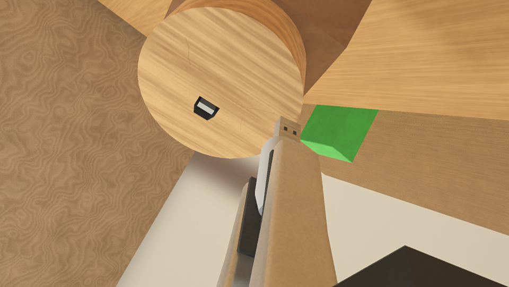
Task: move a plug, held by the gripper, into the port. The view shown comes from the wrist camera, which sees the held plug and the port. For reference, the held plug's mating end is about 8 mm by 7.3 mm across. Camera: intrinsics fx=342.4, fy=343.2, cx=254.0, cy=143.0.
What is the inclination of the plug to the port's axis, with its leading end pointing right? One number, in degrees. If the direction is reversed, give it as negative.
-4
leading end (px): (285, 126)
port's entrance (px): (205, 109)
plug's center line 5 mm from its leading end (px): (285, 136)
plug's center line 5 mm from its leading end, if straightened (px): (284, 134)
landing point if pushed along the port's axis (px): (287, 119)
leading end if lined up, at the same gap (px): (201, 116)
